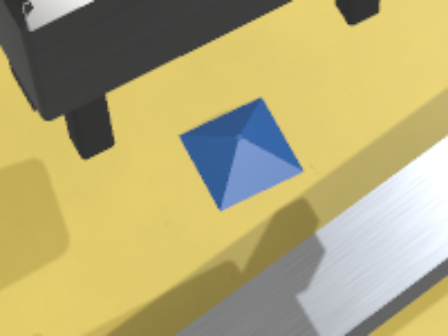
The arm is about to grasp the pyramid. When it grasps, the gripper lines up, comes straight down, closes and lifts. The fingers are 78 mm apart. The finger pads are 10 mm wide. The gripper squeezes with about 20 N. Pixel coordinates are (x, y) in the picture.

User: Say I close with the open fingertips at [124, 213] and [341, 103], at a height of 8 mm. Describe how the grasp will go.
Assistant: It slips out of the fingers as they lift.
